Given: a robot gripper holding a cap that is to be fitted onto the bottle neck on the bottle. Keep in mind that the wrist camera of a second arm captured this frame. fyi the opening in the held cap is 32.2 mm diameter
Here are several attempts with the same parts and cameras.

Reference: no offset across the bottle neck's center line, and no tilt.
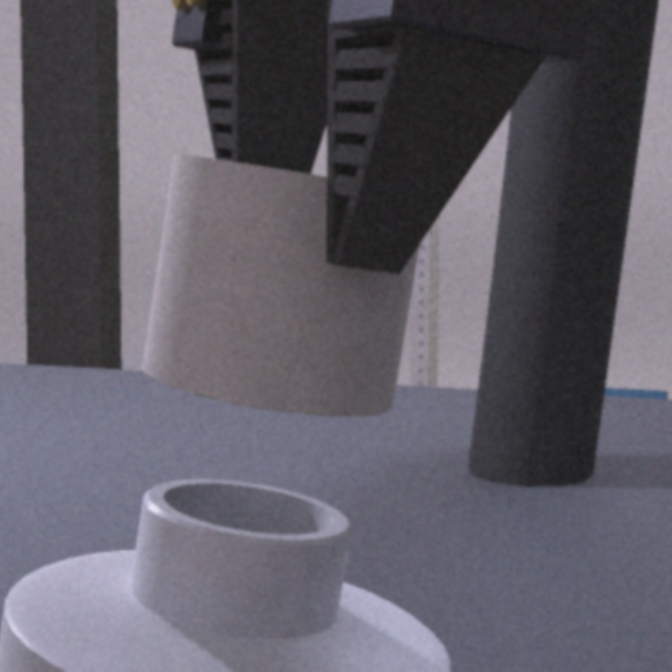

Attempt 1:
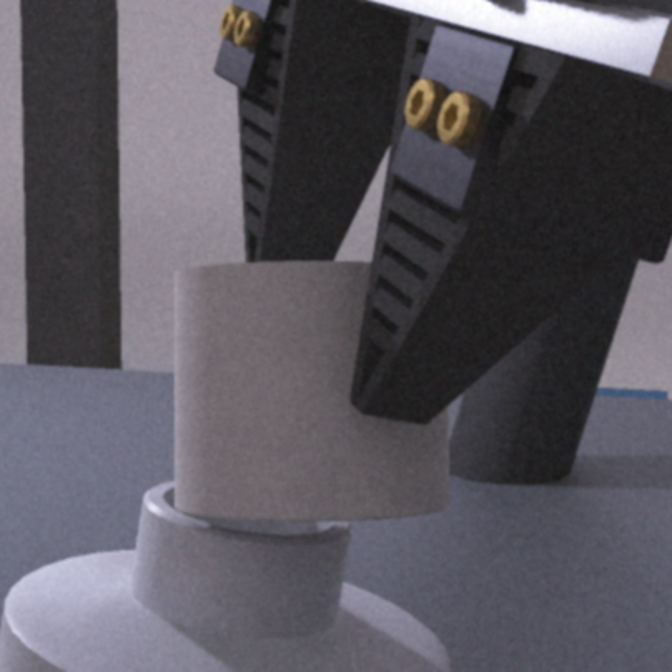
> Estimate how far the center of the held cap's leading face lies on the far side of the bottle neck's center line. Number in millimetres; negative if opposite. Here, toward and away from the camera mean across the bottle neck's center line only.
-15.4
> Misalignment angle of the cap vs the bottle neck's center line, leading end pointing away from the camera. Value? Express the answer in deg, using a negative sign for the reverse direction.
-9
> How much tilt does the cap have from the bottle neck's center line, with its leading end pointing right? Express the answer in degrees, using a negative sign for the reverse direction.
10
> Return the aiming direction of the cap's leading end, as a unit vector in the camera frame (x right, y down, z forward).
[0.01, 1.00, -0.07]

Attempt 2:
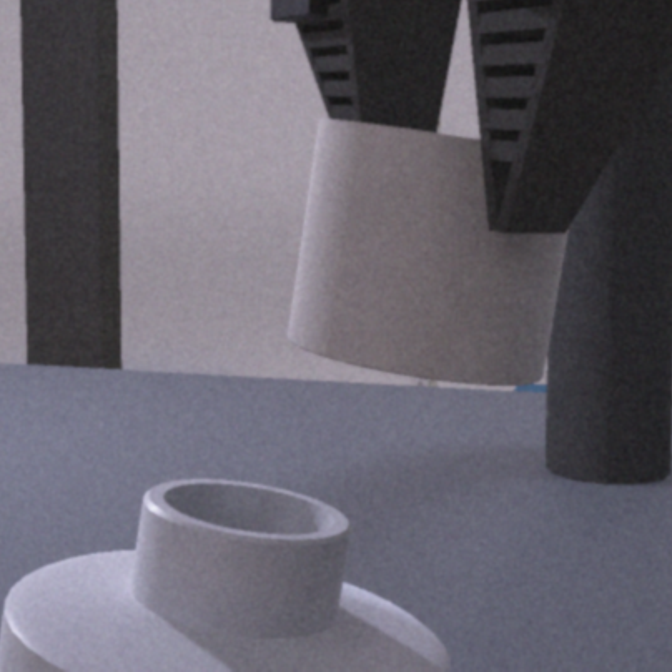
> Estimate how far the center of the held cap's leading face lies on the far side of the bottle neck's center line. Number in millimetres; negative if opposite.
-1.9
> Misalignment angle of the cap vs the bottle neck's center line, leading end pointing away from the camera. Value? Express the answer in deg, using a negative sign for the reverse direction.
1
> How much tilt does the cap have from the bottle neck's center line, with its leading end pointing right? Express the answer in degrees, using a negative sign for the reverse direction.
1
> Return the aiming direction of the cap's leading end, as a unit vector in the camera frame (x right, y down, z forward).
[-0.15, 0.98, 0.09]

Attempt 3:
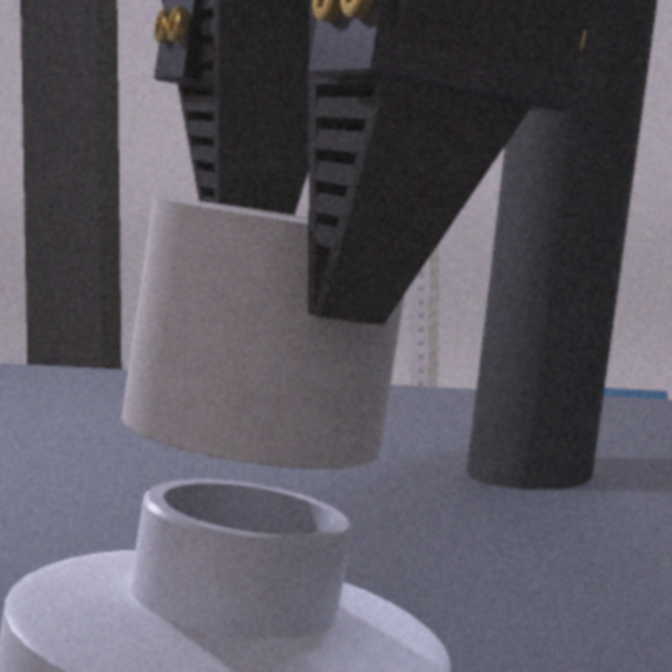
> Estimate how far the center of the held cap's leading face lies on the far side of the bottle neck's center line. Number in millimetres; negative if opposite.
-5.3
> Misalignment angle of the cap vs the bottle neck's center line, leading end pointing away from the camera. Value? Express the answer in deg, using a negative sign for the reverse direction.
-1
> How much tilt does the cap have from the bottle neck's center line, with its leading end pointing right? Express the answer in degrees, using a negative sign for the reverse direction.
0
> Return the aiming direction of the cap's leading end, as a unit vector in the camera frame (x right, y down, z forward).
[-0.15, 0.99, 0.06]

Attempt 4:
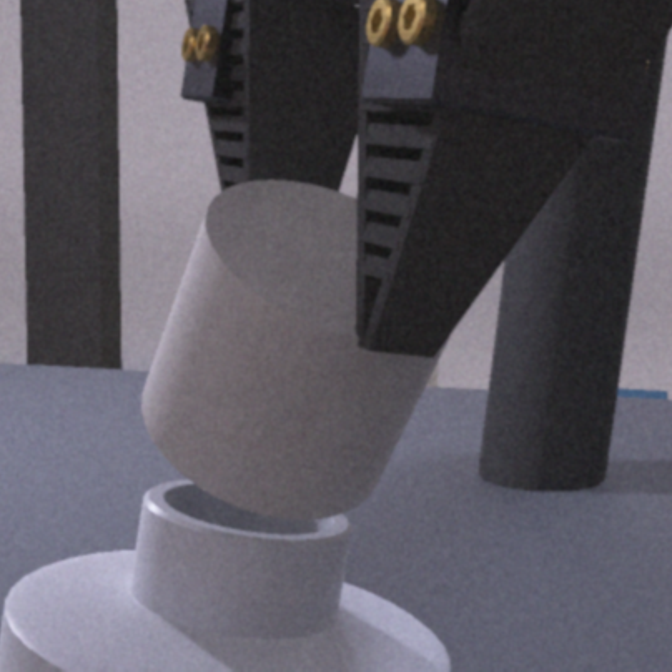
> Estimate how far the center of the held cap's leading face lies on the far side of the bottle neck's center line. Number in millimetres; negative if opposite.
0.3
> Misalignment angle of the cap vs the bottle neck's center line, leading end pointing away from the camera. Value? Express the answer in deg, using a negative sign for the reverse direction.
27
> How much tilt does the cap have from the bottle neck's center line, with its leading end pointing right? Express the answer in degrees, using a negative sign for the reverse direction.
-11
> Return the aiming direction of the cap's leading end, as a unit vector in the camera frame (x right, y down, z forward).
[-0.33, 0.80, 0.50]

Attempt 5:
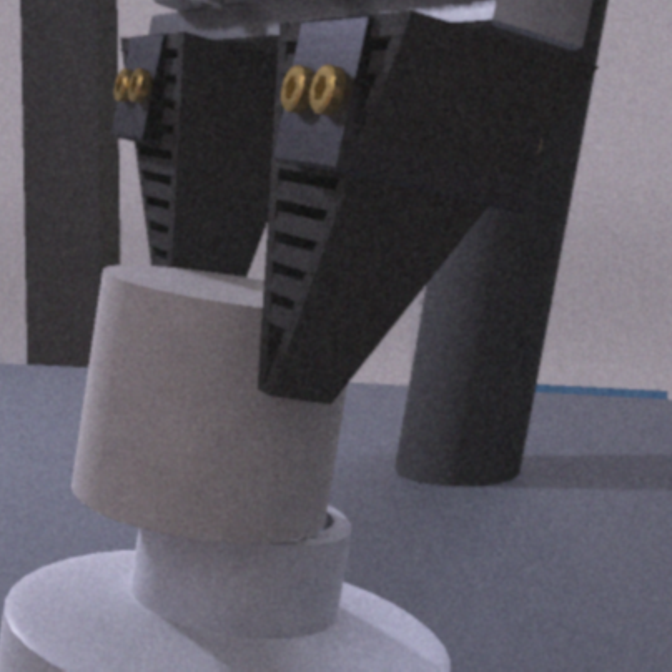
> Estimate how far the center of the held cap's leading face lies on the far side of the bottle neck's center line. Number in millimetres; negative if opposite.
-2.7
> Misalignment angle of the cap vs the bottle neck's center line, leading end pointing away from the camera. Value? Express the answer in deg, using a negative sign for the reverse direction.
1
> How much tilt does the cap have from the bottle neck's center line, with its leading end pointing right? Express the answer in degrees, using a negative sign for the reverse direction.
0
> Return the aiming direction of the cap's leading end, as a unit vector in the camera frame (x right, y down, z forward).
[-0.16, 0.98, 0.09]

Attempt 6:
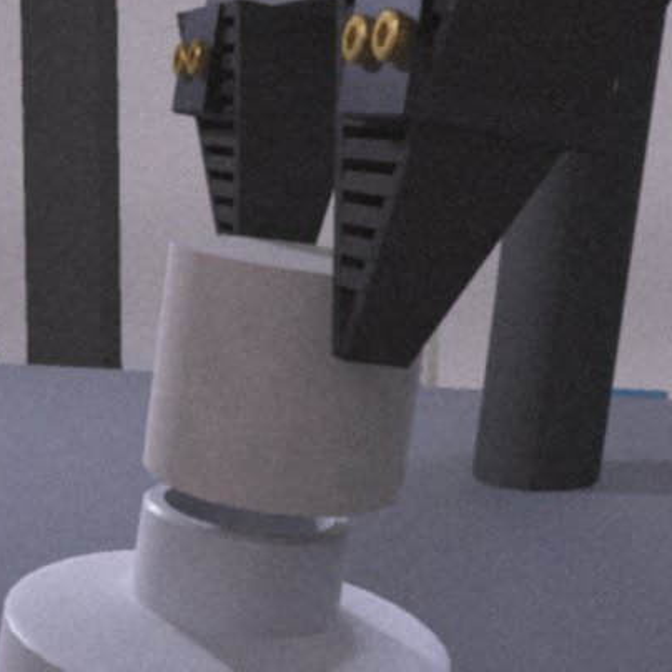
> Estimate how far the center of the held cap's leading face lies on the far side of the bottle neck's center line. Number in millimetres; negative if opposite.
-6.5
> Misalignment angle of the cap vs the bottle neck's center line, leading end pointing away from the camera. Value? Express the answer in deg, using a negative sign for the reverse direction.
2
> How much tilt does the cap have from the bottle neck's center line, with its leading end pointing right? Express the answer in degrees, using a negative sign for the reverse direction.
1
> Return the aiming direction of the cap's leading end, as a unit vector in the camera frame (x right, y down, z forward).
[-0.14, 0.98, 0.11]

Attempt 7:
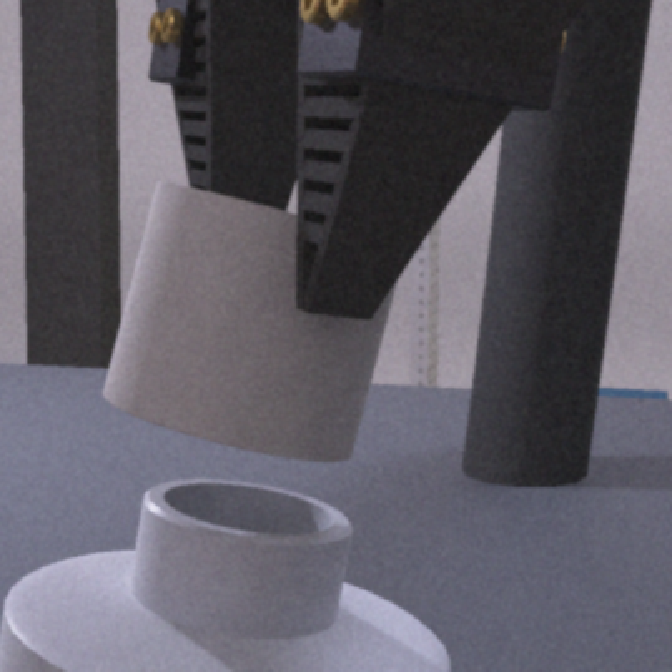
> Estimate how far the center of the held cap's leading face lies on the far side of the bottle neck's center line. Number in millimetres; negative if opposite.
-2.3
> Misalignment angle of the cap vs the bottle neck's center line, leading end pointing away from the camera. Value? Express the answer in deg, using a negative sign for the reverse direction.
-3
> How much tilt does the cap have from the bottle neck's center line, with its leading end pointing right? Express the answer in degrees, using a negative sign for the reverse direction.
-6
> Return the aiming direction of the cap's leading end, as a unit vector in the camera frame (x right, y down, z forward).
[-0.25, 0.97, 0.01]
